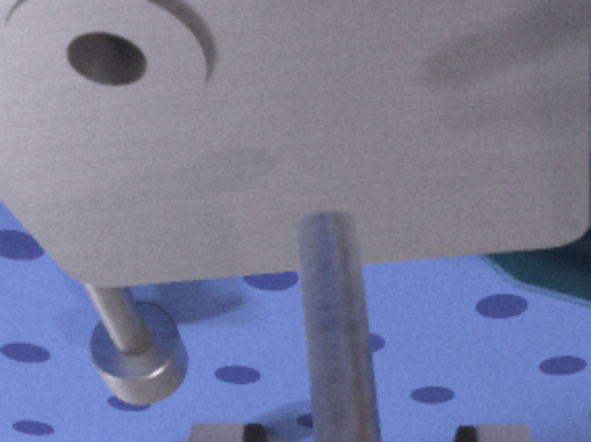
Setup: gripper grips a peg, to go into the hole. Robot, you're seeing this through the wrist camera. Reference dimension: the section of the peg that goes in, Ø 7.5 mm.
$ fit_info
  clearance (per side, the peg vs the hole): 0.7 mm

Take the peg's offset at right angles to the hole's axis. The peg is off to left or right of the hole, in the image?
Right
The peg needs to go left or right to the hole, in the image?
Left
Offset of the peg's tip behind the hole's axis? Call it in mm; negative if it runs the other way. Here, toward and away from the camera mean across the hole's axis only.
10
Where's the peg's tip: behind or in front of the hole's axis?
behind
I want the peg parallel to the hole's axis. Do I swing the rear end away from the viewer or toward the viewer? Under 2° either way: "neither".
toward
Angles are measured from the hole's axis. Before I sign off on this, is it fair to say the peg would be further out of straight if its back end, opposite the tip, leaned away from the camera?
Yes
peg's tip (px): (325, 215)
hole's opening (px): (107, 59)
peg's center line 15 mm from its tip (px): (337, 333)
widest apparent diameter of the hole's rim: 82 px
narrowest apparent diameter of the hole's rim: 51 px
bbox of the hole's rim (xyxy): [66, 32, 147, 85]
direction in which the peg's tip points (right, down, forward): [-0.11, -0.94, 0.32]
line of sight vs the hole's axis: 50.1°
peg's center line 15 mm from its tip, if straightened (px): (322, 326)
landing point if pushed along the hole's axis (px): (327, 141)
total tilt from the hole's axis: 10.2°
